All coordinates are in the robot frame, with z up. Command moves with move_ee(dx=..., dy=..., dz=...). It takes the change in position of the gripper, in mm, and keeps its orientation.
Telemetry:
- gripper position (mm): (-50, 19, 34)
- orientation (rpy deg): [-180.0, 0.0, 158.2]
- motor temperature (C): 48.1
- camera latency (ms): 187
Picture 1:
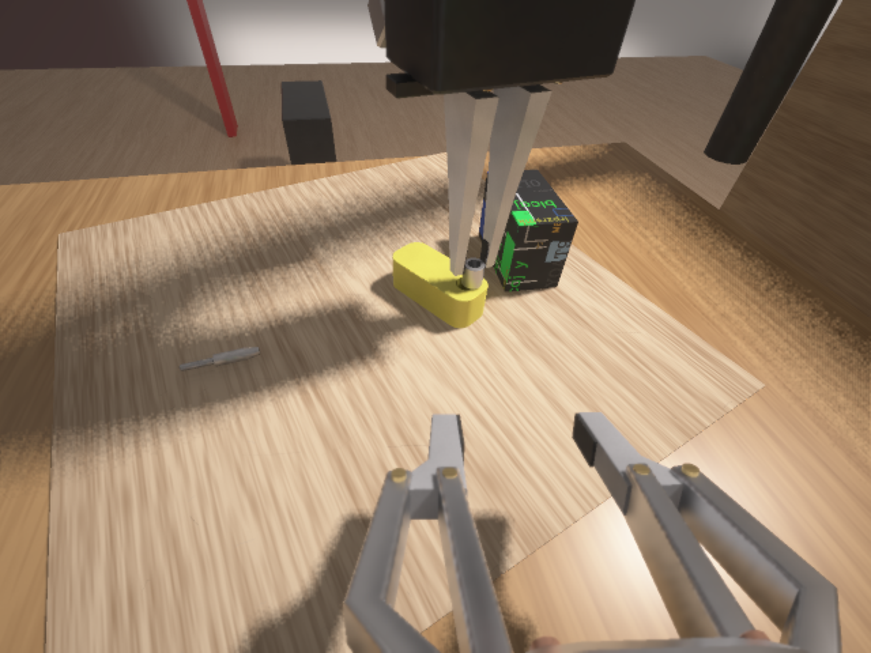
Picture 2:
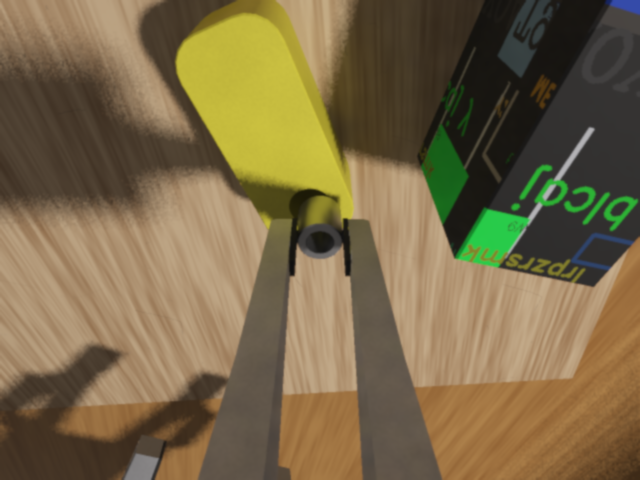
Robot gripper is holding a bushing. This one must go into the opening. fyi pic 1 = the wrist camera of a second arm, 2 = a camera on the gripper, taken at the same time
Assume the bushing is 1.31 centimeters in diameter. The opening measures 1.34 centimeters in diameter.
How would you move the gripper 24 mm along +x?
move_ee(dx=24, dy=0, dz=0)
